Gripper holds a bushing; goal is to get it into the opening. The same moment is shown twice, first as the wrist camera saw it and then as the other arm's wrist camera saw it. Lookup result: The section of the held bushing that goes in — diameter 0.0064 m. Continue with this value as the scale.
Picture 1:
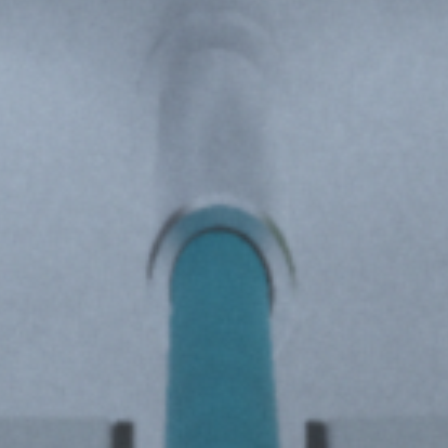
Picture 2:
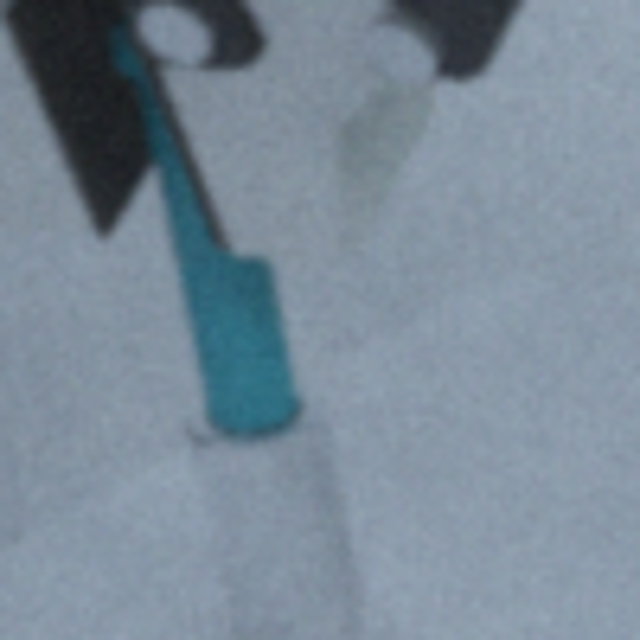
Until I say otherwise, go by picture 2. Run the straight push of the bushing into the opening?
Yes. It's lined up and straight, so push it straight in.
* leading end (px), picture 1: [219, 291]
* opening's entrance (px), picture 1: [221, 291]
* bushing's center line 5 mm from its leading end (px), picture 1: [220, 360]
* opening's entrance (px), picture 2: [255, 411]
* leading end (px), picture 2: [253, 409]
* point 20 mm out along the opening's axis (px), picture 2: [203, 154]
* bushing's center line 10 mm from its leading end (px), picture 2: [228, 283]
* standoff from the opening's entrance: 0.2 mm
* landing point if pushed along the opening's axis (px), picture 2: [254, 411]
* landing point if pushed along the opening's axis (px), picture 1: [219, 289]

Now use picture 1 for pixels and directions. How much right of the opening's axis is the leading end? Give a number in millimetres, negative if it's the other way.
-0.1

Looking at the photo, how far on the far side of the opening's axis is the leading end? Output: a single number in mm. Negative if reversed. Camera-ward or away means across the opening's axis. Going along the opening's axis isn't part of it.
-0.1
